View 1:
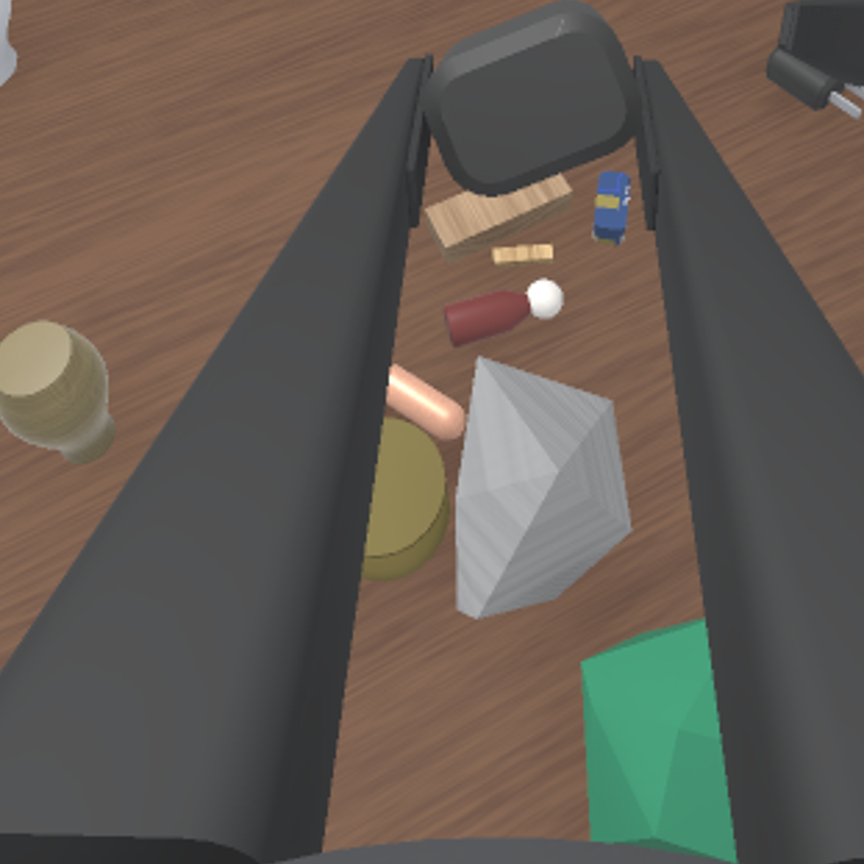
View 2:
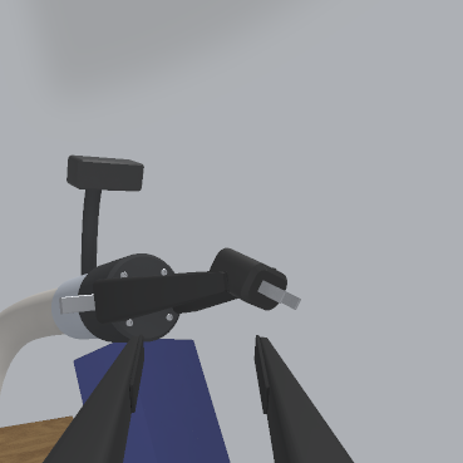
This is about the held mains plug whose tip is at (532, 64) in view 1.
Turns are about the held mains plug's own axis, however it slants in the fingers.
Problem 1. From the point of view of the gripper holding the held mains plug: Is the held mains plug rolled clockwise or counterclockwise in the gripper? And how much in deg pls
22° counterclockwise

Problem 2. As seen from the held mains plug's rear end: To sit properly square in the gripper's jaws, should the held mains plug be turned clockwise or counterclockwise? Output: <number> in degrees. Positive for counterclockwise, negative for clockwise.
-22
